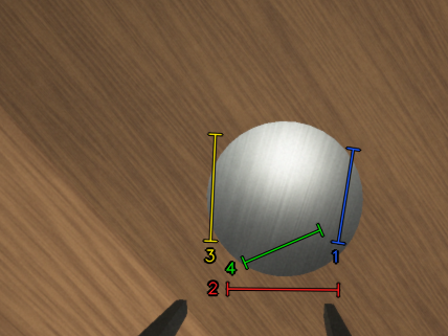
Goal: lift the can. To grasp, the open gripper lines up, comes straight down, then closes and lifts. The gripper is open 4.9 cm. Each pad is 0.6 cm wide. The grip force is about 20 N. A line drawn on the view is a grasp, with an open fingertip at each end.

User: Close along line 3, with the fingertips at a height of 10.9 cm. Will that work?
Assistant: No
